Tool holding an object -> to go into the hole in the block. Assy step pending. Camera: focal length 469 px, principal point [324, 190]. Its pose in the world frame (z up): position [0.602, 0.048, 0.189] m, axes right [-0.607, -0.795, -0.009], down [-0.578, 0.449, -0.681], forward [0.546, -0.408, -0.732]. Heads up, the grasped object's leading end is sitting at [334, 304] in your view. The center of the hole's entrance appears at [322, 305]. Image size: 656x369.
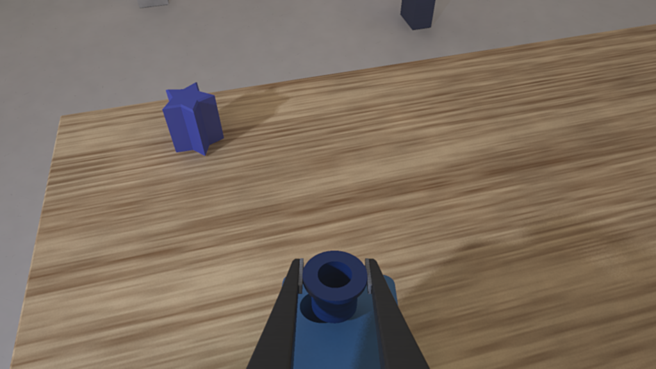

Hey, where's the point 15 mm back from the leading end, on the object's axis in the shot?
[334, 277]

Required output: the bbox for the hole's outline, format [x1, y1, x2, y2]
[299, 290, 345, 323]

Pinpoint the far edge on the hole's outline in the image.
[322, 290]

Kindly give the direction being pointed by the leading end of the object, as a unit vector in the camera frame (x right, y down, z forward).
[0.00, 0.77, 0.64]

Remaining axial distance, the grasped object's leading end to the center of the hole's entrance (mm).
3.1 mm

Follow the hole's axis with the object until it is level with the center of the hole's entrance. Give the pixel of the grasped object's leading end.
[334, 310]

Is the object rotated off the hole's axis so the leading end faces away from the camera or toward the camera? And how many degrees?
Away, 9°

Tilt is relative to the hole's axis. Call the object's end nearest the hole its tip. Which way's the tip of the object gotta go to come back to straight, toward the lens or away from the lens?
Toward

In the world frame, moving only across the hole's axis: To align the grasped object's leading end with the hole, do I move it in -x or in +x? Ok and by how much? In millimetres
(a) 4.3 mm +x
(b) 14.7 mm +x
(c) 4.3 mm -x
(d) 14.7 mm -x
a

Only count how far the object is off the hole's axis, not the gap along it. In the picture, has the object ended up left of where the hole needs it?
No

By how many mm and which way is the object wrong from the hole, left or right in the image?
4.4 mm right

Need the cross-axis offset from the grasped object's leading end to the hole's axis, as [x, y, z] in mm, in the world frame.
[4.3, 2.2, -0.6]

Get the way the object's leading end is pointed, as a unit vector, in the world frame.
[-0.10, 0.08, -0.99]

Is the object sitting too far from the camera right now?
No

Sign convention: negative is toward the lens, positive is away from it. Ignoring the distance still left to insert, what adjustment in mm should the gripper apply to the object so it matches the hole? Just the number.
2.1
